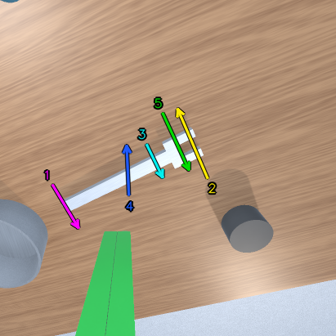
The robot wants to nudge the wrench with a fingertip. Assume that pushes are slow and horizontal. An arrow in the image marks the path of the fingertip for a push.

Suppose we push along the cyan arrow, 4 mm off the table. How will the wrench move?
It slides, and turns clockwise by about 20° (seen from above).
